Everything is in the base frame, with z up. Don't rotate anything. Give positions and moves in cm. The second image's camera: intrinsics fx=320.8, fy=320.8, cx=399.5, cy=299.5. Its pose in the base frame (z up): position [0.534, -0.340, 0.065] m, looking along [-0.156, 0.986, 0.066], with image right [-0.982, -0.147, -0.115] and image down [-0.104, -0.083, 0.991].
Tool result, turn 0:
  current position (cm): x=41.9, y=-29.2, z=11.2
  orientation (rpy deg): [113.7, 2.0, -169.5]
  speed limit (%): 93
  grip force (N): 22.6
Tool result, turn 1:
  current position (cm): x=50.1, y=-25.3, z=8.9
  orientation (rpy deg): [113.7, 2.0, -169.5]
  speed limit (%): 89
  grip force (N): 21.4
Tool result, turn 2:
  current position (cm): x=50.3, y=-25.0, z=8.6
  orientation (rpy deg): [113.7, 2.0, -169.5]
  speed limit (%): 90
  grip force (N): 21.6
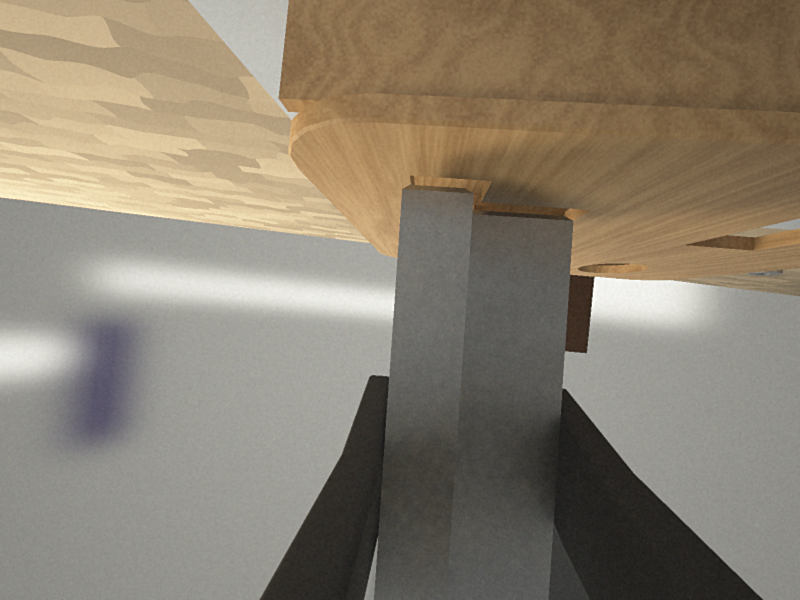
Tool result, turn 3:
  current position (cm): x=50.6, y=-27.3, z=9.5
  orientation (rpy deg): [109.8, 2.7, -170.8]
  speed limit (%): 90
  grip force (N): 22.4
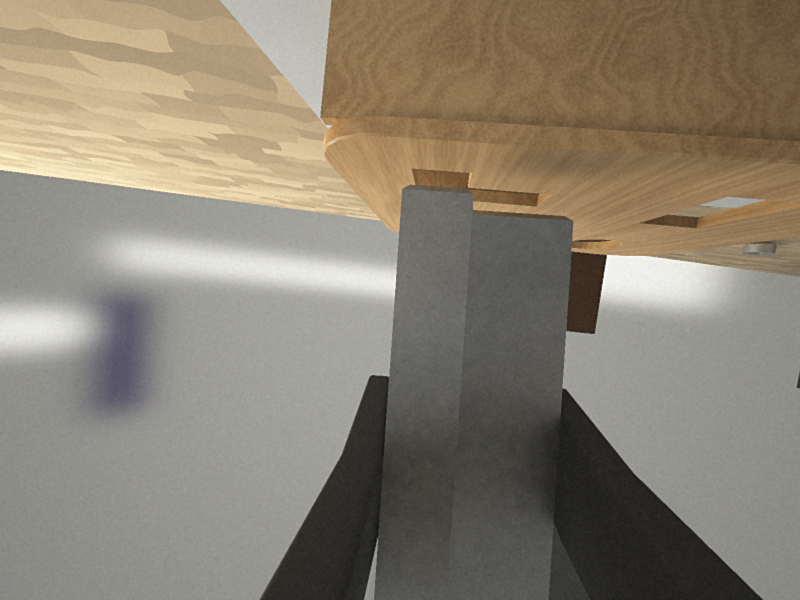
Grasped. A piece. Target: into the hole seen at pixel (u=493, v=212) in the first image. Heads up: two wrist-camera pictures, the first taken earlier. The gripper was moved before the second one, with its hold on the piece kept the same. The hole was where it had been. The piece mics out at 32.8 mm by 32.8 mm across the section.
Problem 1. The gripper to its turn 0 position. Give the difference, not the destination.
x=-8.7, y=-1.9, z=1.7
